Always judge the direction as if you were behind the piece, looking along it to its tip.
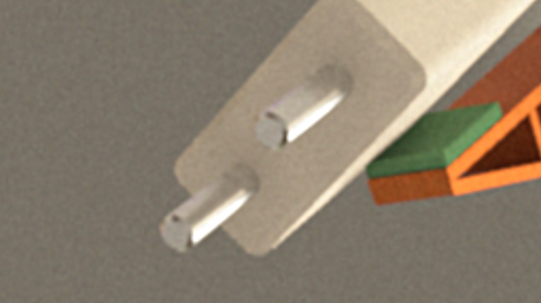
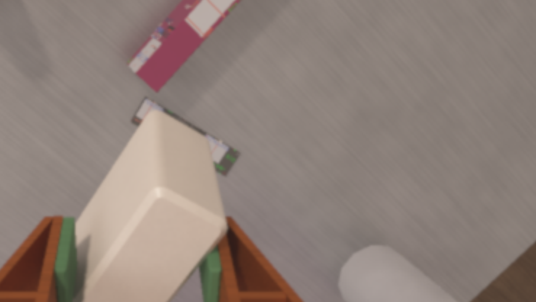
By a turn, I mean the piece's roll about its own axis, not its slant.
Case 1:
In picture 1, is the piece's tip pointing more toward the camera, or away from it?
Toward
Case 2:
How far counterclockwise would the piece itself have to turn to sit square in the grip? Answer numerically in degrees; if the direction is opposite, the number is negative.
31
